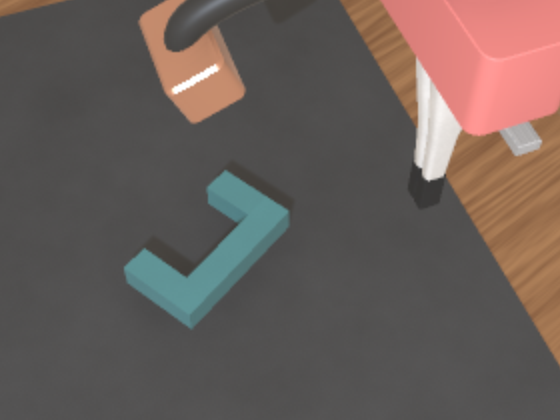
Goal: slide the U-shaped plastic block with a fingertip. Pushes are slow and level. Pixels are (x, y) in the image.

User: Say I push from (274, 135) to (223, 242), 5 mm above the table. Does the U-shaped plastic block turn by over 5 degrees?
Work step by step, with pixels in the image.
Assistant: In the image, it goes mostly down.
The center of mass is at (216, 251).
The push's line passes through the center of mass.
Pushing down, through the center of mass, slides it with almost no turn.
Answer: No
